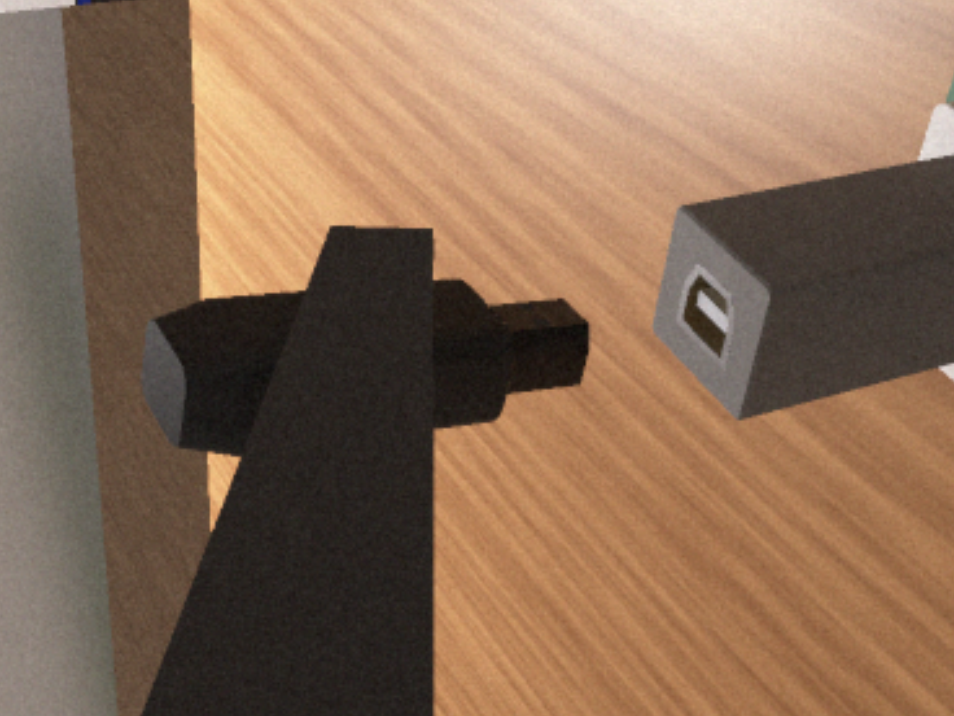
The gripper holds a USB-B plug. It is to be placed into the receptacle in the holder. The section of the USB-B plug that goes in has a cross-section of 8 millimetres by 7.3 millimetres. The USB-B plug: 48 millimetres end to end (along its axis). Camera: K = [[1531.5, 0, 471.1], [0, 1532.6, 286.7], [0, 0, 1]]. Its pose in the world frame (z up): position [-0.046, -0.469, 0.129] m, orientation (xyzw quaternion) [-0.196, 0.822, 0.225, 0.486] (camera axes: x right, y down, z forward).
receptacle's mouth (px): [707, 312]
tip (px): [570, 338]
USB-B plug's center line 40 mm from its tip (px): [236, 374]
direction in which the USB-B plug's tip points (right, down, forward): [0.86, -0.07, 0.50]
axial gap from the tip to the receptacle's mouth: 21.2 mm
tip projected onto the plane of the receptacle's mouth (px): [724, 304]
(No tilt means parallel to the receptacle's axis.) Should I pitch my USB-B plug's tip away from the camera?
No.
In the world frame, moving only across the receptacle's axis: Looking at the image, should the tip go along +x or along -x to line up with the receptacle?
+x
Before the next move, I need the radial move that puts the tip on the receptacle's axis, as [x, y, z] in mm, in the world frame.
[2.5, 3.0, 0.0]
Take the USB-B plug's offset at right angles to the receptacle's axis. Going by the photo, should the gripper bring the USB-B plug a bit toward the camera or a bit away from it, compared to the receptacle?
A bit away from the camera, 3.9 mm.
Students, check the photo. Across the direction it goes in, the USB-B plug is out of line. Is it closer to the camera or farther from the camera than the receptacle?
Closer
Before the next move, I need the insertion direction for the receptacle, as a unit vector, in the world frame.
[0.00, 0.00, -1.00]
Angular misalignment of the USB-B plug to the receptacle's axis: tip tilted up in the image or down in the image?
down
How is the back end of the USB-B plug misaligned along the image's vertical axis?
Tilted up
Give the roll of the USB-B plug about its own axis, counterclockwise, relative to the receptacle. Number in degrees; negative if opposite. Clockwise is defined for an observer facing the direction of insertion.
4.2
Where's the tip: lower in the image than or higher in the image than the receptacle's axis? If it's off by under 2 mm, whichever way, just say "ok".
ok
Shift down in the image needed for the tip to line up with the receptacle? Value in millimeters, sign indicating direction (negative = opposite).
0.6
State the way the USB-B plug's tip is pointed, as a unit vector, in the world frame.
[0.00, 0.13, -0.99]
